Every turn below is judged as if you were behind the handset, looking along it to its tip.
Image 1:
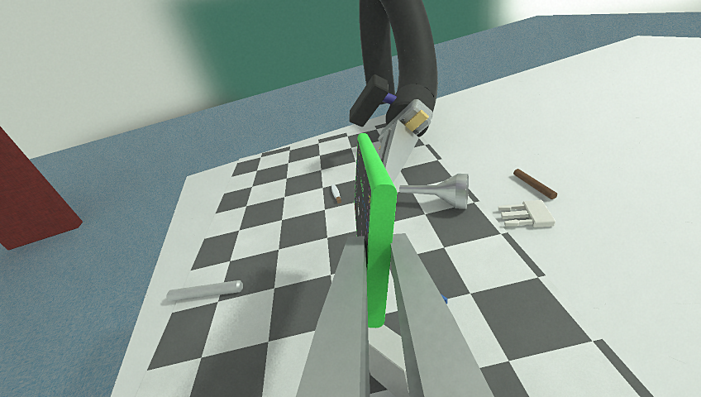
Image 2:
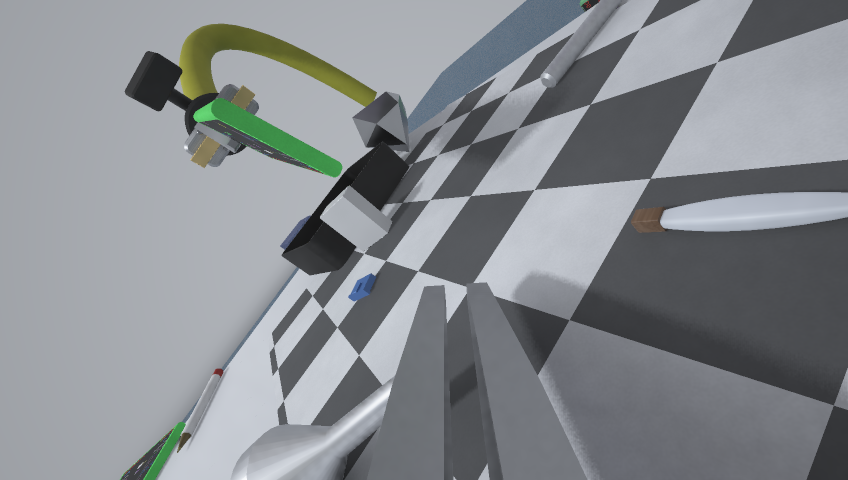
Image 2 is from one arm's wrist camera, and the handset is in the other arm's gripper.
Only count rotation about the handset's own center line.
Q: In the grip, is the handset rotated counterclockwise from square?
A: No
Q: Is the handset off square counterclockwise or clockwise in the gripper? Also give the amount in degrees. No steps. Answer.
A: 8° clockwise
